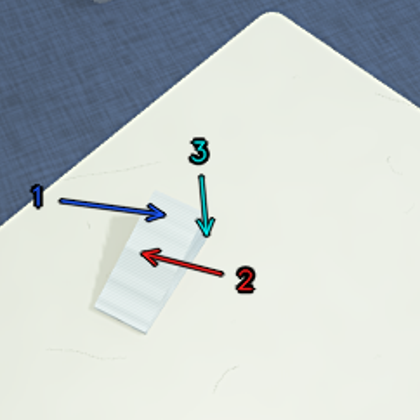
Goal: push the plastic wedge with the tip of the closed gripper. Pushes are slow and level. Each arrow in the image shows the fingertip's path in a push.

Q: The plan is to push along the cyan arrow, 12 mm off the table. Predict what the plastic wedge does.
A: It slides, and turns clockwise by about 25° (seen from above).
